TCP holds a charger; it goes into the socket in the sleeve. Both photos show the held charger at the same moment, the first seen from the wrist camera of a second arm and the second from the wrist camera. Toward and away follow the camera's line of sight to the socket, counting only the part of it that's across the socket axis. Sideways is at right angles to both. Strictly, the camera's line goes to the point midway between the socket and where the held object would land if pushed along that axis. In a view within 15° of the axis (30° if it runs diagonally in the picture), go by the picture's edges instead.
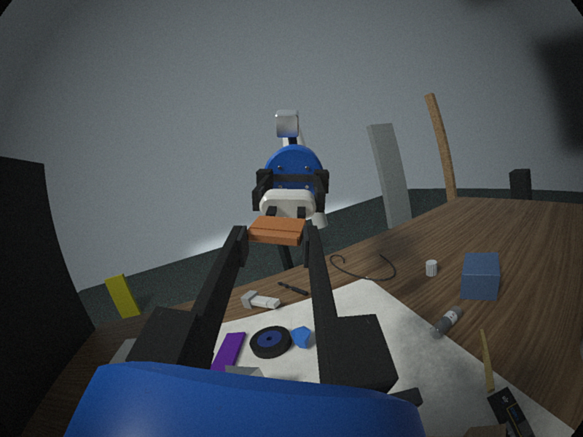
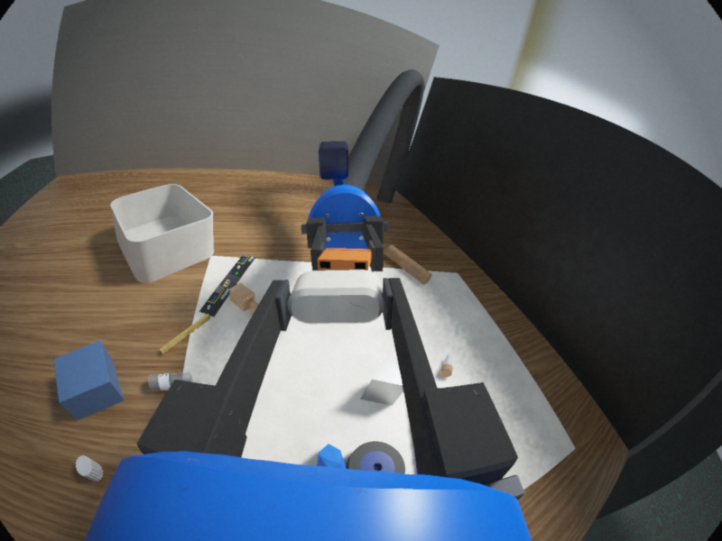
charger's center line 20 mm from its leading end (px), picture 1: (287, 207)
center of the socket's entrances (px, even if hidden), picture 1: (282, 222)
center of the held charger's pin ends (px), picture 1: (285, 216)
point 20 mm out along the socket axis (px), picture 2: (335, 278)
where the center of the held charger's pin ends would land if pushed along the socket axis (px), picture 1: (282, 222)
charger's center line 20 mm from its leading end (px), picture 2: (337, 288)
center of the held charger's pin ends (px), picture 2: (339, 272)
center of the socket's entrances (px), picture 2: (342, 265)
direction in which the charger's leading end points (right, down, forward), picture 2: [-0.03, -0.40, 0.92]
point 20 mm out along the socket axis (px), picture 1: (288, 211)
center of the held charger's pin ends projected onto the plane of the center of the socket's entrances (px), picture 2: (342, 265)
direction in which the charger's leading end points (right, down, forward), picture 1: [-0.05, 0.38, -0.92]
